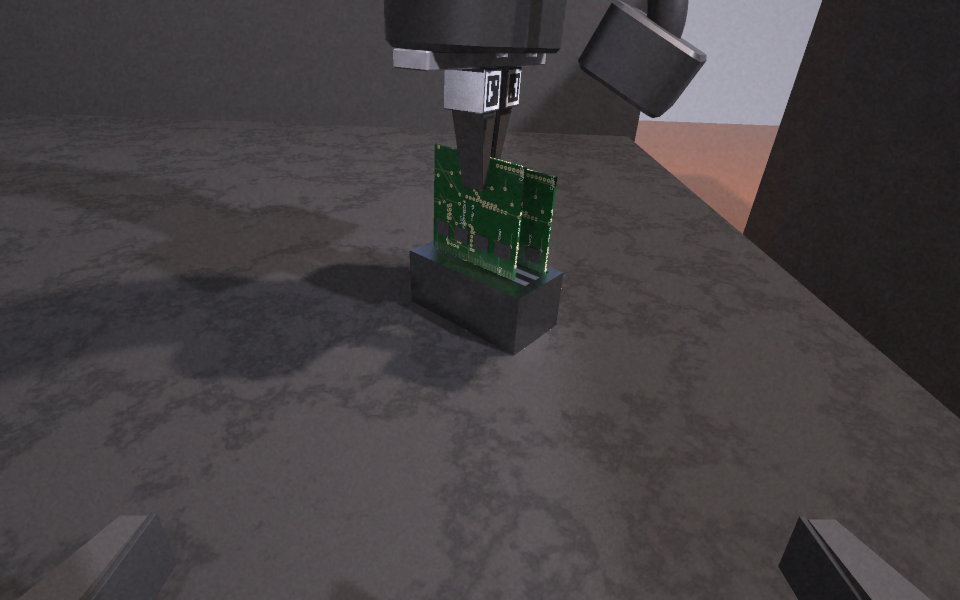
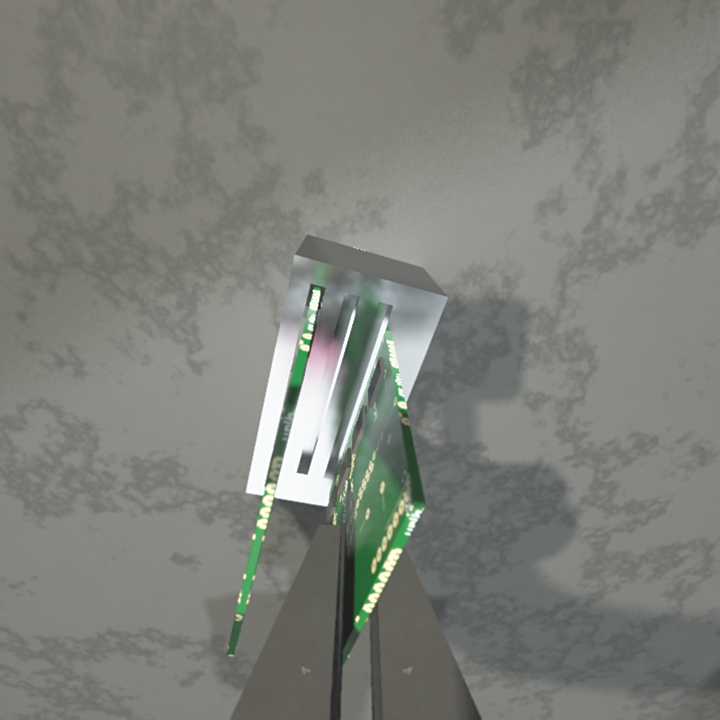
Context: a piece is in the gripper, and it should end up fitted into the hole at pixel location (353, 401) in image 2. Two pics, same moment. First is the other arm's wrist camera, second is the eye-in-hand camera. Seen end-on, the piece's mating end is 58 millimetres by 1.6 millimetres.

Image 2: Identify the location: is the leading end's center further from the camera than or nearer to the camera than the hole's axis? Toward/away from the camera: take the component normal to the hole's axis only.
further
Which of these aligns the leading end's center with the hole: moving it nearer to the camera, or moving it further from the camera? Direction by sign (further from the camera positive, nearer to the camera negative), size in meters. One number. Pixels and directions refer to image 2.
-0.0059
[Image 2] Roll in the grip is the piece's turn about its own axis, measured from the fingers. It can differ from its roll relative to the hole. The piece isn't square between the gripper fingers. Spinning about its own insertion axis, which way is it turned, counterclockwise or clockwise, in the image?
clockwise
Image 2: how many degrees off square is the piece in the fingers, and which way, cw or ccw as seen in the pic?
16° cw
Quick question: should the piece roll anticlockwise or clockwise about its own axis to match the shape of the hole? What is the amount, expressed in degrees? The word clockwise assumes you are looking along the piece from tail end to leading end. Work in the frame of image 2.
0°
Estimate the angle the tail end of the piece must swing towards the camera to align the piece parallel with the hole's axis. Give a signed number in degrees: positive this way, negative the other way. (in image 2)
-1
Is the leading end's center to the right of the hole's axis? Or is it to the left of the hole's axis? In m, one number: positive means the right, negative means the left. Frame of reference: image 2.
0.0005
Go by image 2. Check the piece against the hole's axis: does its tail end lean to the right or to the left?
left
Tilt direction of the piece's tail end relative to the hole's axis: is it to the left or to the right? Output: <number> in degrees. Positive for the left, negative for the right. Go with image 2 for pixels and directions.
2
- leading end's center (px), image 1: (471, 262)
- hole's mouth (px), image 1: (482, 265)
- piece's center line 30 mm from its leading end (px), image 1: (474, 208)
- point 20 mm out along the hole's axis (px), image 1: (483, 230)
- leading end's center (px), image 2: (356, 420)
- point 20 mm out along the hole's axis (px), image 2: (356, 448)
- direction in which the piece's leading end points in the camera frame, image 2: [0.00, -0.44, 0.90]
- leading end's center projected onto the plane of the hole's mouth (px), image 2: (356, 418)
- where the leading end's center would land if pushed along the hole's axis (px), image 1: (471, 263)
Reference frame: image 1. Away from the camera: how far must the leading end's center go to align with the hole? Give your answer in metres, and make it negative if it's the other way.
-0.0018
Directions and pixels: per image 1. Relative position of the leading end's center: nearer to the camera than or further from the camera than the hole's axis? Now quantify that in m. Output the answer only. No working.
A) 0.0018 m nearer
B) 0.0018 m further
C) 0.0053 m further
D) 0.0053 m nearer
B
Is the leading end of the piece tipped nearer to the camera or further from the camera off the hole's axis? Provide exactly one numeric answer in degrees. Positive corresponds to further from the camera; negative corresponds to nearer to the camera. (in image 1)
-2
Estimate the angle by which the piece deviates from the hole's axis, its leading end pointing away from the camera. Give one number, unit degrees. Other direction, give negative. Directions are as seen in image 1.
-2
